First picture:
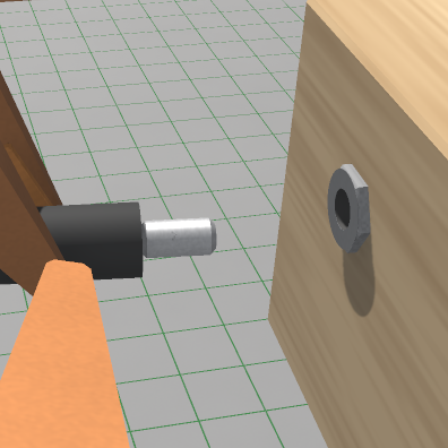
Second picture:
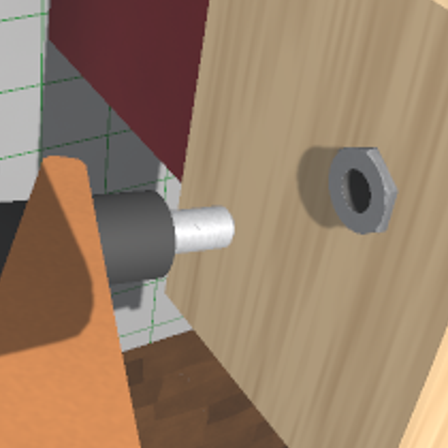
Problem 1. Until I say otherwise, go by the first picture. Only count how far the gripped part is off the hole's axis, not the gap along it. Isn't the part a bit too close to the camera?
Yes

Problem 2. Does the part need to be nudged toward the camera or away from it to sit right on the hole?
Away from it

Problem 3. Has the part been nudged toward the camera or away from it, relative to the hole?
Toward it

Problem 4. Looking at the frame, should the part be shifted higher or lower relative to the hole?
Higher

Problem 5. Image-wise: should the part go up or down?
Up

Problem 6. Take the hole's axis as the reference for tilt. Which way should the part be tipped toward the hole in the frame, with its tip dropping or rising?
rising

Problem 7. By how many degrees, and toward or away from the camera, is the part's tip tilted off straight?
6.3 degrees, toward the camera.

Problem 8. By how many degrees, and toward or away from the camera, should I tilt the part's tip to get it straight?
6.3 degrees, away from the camera.
